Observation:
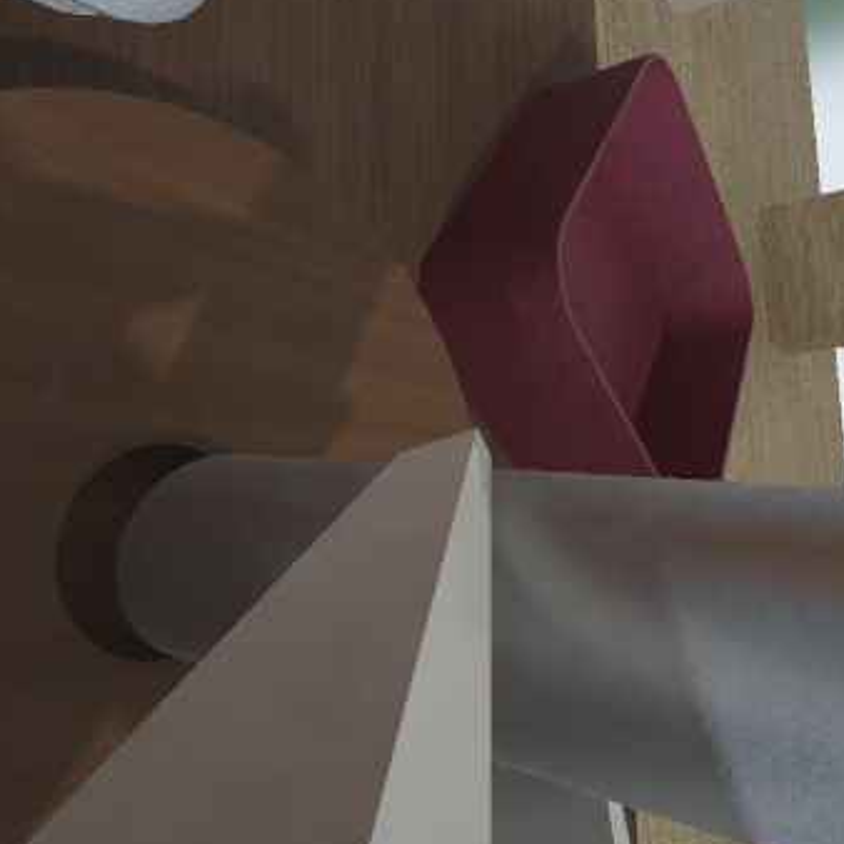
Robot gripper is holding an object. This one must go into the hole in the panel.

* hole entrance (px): (173, 549)
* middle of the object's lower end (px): (224, 555)
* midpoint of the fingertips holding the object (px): (505, 566)
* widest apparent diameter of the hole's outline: 223 px
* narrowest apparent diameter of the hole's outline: 198 px
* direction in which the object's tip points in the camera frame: [-0.83, 0.01, 0.56]
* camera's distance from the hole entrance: 15.0 cm
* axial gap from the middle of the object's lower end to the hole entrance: 10.2 mm
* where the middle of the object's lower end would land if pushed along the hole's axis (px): (181, 557)
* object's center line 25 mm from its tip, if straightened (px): (343, 550)
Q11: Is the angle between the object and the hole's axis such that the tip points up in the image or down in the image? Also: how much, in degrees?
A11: up, 7 degrees
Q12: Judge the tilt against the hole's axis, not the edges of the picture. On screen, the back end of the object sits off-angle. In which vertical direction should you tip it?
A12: Up
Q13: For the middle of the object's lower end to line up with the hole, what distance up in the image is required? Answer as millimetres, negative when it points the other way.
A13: 1.3
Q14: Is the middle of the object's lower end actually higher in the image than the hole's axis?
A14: no
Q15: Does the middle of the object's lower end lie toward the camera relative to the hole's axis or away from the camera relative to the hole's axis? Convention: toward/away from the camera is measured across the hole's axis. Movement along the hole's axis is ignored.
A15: away
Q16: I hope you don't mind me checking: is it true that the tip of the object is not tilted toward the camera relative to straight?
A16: Yes
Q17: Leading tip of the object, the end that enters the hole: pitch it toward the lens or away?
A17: Toward the lens
